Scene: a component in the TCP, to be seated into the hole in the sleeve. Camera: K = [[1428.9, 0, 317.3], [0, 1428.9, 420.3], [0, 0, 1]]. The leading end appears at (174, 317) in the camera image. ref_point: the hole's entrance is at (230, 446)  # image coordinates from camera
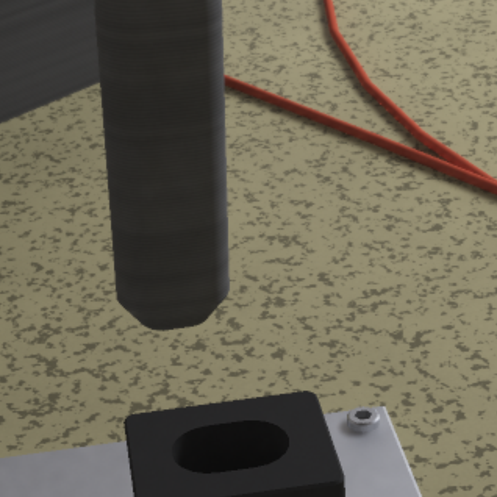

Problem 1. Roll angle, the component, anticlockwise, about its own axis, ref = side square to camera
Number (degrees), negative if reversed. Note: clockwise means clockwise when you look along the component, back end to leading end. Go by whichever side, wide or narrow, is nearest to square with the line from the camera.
11.5

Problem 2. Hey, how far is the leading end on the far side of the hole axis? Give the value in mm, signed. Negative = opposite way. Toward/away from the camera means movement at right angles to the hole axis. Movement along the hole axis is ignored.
5.2

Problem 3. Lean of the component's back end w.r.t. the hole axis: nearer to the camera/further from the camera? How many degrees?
0.2° further

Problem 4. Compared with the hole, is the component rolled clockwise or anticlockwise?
Anticlockwise

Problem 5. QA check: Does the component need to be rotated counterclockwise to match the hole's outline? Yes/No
No

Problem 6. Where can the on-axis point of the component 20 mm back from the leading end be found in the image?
(167, 182)

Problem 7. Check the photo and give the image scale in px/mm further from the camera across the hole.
4.1

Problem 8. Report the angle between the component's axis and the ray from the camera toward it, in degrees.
60.1

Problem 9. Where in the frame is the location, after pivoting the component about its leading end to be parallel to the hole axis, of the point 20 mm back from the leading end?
(160, 183)

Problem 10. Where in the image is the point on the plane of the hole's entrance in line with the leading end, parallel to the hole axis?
(186, 429)
